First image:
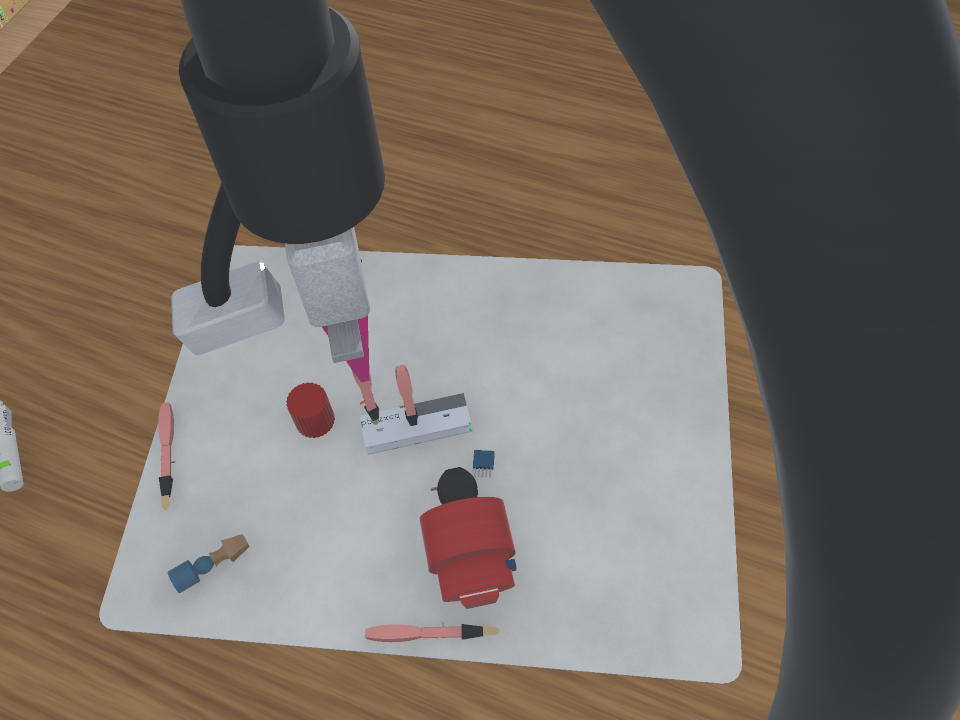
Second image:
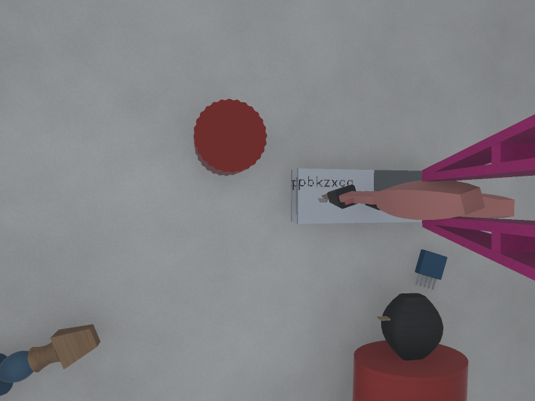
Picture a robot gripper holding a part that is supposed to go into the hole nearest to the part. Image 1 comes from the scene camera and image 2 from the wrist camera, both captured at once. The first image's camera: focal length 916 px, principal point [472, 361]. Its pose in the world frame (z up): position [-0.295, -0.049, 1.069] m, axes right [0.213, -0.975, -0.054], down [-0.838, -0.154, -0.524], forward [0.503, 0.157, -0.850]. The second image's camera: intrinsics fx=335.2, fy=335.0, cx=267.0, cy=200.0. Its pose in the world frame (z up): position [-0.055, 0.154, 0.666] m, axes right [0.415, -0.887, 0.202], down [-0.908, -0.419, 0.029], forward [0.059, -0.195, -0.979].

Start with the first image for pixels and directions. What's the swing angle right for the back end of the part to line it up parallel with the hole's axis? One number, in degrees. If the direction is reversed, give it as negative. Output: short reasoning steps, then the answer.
Leading end at [376, 424]
50 mm back along its center line: [365, 386]
If it were straight, that would be at [365, 387]
The difference has a component of 0.0 px left
At about 1.61 px/mm, that's 0.0 / 1.61 = 0.0 mm
Its back end leans asin(0.0 / 50) = 0° that way
Answer: 0
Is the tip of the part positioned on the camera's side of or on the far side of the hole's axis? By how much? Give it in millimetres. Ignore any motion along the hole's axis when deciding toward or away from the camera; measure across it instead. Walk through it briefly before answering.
The first image: leading end at [376, 424], hole at [380, 429]
The second image: leading end at [324, 195], hole at [323, 200]
Let g be the gap along the axis, d the offset away from the first image's camera, and s the offset to the right in the first image
s ≈ -1.1 mm
In the first image it looks 4.4 mm out along the axis: 0.48 g + 0.88 d = 4.4
In the second image it looks -2.0 mm across the axis (down is positive): -0.99 d - 0.17 s = -2.0
Solving: g = 5.1 mm, d = 2.2 mm
Answer: Far side, 2.2 mm
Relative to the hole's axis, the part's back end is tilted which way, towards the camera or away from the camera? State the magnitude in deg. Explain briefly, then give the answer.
If it were straight, the part would be seen about 29° from end-on
It's seen about 29° from end-on
Its back end leans 29 - 29 = 0°
Answer: 0°
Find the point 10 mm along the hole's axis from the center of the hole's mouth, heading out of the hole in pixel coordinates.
[377, 423]
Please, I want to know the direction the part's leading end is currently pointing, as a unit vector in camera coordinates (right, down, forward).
[0.06, 0.53, 0.85]
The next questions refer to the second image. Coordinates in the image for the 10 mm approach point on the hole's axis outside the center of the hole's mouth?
[331, 200]
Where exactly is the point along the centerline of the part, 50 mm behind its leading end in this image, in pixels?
[387, 198]
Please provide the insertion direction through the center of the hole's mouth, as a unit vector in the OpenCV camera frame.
[-0.20, -0.03, 0.98]
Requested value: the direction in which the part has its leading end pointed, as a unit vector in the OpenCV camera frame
[-0.20, -0.03, 0.98]
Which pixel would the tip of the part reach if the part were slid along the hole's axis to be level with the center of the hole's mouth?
[320, 195]
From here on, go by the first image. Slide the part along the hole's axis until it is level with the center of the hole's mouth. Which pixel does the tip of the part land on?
[377, 427]
